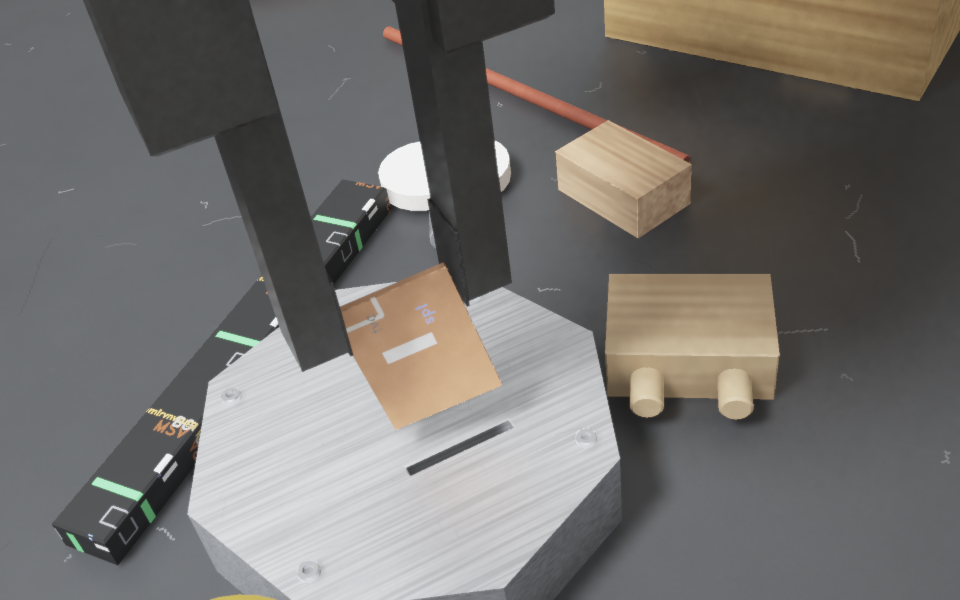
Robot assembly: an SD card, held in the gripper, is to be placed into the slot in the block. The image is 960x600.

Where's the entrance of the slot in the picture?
(460, 446)

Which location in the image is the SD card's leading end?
(448, 405)

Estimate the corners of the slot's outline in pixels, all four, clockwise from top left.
(405, 466), (508, 419), (513, 426), (410, 475)

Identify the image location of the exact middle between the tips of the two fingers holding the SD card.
(398, 312)

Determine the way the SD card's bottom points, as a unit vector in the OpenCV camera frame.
[0.35, 0.75, 0.56]

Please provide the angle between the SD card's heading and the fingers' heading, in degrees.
15

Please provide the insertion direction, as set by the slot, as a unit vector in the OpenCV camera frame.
[0.11, 0.73, 0.68]

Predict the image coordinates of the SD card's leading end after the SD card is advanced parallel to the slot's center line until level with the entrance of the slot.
(453, 434)

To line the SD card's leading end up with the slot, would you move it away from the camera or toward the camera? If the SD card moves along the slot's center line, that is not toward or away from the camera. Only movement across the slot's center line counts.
toward

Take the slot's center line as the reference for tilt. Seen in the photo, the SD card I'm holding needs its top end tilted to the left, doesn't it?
No

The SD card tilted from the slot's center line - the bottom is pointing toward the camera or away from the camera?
toward

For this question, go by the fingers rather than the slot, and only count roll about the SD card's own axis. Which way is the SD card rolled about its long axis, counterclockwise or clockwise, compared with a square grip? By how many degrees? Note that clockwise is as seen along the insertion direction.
15° clockwise

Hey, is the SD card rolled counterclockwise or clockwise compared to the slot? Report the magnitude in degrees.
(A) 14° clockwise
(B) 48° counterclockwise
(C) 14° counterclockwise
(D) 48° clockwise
A

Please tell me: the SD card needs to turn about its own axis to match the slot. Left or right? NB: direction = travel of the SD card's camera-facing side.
right
